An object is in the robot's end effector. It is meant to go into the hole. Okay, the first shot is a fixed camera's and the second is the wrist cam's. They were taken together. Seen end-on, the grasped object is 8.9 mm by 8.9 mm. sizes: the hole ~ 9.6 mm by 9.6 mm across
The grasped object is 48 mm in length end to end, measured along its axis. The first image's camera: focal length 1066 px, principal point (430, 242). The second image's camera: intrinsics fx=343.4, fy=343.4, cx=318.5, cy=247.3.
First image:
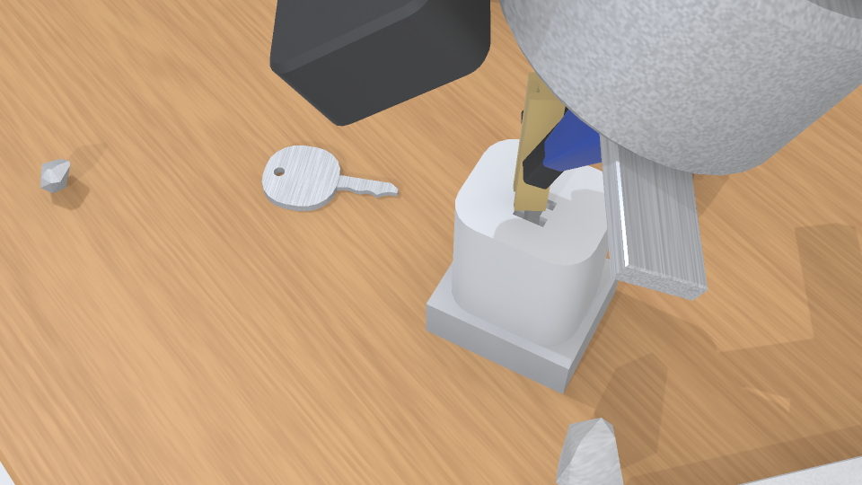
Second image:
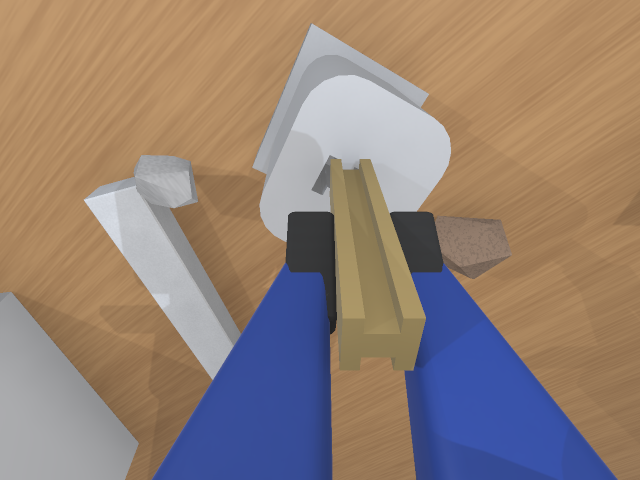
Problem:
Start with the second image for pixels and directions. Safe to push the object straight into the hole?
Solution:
No. Tilt the object's back end 2 degrees to the right, pivoting on its tip. Turn it 27 degrees clockwise, as seen from its back end. Shift the object 3 mm to the left and 1 mm away from the viewer. Then push it straight in.

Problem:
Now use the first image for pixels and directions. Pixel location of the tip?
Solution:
(529, 197)

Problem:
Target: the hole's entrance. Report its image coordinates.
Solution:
(534, 208)

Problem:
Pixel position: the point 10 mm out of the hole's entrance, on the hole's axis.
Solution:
(538, 187)

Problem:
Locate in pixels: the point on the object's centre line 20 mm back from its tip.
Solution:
(536, 155)

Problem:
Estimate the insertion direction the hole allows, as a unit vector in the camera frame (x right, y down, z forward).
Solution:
[-0.01, 0.57, 0.82]

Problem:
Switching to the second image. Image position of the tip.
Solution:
(349, 177)

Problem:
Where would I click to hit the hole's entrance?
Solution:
(338, 181)

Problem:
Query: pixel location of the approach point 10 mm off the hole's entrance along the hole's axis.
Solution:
(342, 200)

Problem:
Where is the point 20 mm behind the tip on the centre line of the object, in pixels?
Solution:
(357, 221)

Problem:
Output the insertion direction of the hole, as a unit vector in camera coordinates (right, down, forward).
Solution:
[-0.04, -0.56, 0.83]

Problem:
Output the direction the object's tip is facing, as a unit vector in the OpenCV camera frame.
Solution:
[0.00, -0.57, 0.82]

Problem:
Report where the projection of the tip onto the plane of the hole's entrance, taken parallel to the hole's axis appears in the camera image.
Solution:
(348, 174)

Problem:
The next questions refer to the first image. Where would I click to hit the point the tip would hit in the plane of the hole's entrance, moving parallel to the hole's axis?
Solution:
(528, 201)
